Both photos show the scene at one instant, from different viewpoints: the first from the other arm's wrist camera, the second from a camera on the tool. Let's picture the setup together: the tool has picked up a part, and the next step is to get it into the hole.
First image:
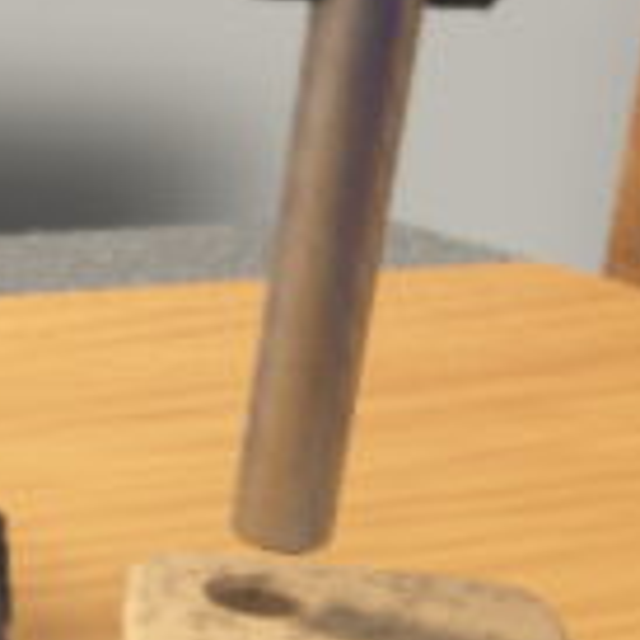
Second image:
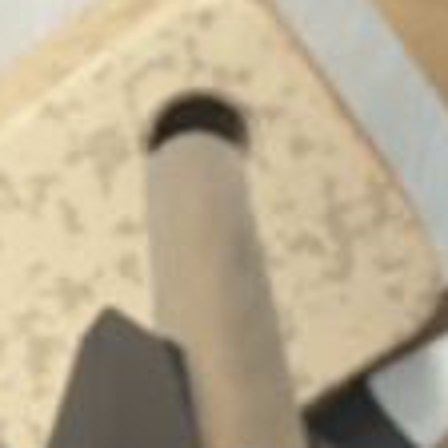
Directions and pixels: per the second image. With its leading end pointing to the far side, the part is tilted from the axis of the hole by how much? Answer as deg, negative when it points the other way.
-2
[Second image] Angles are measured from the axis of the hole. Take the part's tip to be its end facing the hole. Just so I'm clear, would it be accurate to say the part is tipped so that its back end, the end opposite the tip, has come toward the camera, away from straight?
No
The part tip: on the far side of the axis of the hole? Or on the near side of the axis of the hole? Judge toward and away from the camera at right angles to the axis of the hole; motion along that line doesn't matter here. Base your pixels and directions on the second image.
Far side
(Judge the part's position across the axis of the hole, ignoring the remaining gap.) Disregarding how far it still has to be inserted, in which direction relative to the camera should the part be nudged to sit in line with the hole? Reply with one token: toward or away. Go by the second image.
toward
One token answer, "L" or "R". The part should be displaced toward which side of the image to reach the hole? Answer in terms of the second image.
R
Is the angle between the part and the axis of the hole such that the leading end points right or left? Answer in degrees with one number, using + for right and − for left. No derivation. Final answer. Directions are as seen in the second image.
+1
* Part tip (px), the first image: [280, 537]
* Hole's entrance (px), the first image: [264, 596]
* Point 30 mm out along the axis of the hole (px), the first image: [296, 367]
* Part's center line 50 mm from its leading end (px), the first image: [345, 136]
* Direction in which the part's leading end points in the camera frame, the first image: [-0.08, 0.92, 0.39]
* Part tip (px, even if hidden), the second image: [195, 180]
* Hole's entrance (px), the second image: [200, 148]
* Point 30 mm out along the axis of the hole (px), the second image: [217, 219]
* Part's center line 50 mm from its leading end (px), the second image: [217, 337]
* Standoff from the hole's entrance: 0.9 cm
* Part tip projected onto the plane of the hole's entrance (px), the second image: [191, 161]
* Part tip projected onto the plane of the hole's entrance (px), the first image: [271, 602]
